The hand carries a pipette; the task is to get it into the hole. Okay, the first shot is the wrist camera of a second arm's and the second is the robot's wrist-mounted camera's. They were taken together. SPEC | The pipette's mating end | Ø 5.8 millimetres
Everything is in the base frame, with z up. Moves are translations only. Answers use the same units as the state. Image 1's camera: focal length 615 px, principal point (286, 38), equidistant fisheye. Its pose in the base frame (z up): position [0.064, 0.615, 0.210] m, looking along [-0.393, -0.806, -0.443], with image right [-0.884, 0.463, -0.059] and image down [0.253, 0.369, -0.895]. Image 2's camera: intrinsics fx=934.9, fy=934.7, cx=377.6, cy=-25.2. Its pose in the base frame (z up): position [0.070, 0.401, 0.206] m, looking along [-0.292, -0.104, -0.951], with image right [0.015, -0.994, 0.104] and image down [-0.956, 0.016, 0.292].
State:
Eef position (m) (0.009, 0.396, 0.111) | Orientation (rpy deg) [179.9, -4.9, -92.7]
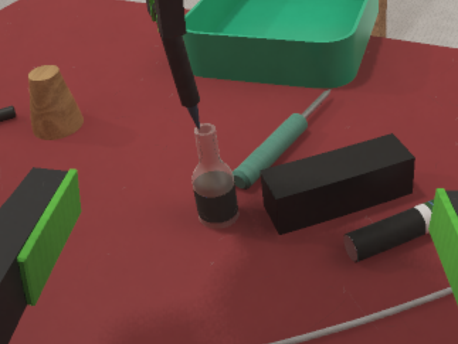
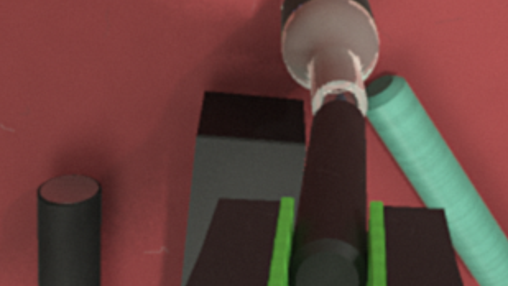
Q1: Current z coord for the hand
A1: 0.111
